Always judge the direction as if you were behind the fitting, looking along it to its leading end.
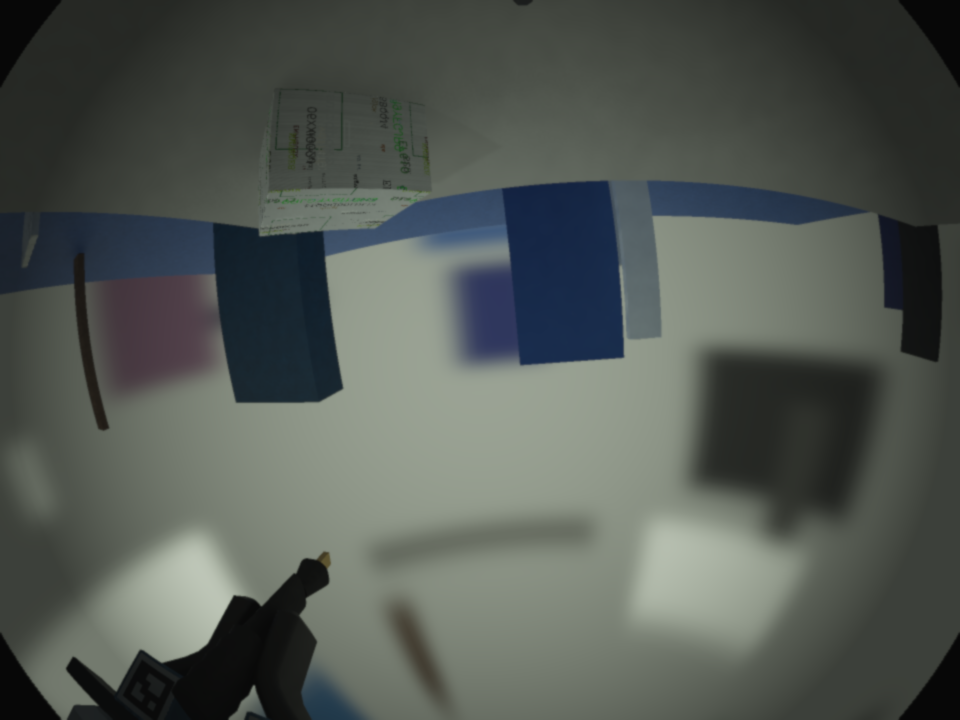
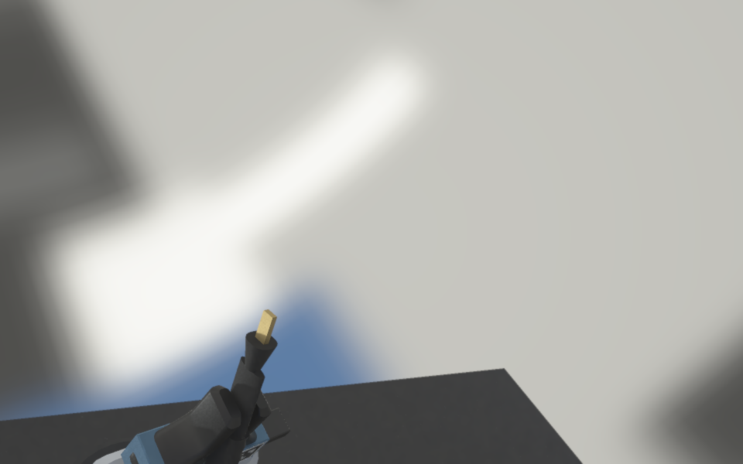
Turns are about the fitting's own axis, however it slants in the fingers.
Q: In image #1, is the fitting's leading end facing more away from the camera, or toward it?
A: Away
